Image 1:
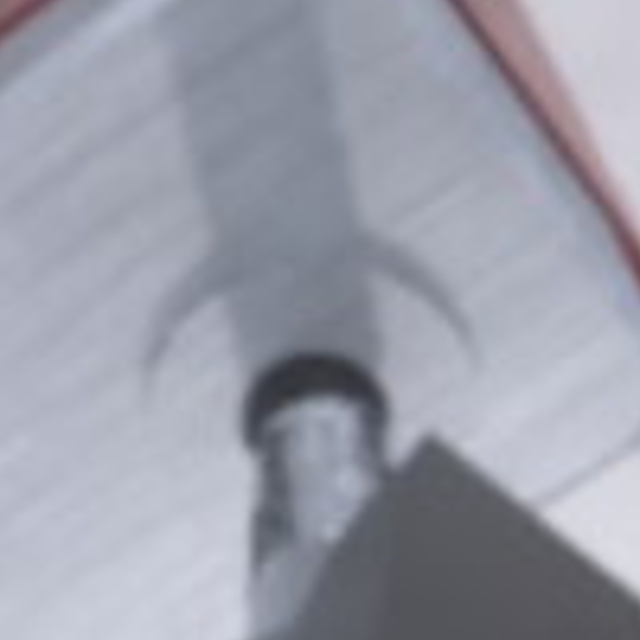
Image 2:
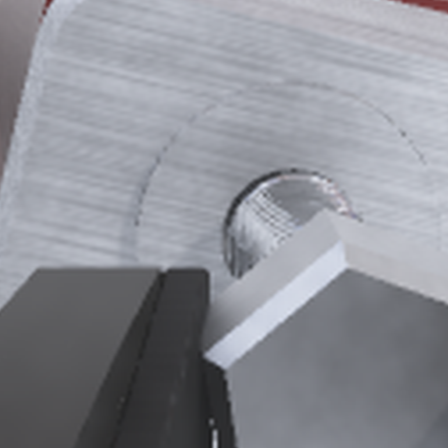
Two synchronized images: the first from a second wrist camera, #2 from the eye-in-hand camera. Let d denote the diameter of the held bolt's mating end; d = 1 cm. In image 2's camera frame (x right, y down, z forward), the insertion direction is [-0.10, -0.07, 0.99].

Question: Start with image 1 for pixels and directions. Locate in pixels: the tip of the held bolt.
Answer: (328, 462)

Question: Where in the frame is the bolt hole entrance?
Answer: (315, 421)

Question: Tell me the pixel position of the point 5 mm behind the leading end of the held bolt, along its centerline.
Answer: (329, 501)

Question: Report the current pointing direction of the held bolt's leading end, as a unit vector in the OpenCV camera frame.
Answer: [-0.02, -0.40, 0.92]

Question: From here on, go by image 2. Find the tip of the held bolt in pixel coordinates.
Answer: (295, 239)

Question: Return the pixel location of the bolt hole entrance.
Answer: (290, 237)

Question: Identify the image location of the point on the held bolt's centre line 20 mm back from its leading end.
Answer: (328, 318)

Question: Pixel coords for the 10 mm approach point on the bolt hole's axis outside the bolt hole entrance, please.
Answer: (298, 275)

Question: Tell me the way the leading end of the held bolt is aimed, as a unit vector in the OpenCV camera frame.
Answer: [-0.15, -0.06, 0.99]

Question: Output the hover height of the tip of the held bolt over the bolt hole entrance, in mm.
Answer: 4.6 mm

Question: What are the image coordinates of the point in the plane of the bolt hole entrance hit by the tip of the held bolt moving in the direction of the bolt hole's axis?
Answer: (292, 224)

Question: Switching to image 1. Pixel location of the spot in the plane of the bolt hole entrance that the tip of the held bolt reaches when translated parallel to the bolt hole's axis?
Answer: (326, 431)

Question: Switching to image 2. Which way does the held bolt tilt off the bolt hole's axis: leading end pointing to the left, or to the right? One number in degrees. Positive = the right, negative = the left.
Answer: -3

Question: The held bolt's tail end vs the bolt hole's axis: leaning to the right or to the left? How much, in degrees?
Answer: Right, 3 degrees

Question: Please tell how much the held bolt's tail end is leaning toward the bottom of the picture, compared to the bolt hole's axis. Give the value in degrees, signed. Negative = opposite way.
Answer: -1

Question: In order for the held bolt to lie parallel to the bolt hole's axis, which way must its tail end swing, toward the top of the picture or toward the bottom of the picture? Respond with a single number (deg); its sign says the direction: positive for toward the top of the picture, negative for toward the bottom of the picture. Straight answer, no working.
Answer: -1

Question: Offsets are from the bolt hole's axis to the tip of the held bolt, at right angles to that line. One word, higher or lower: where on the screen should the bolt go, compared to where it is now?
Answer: lower

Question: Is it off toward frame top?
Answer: Yes
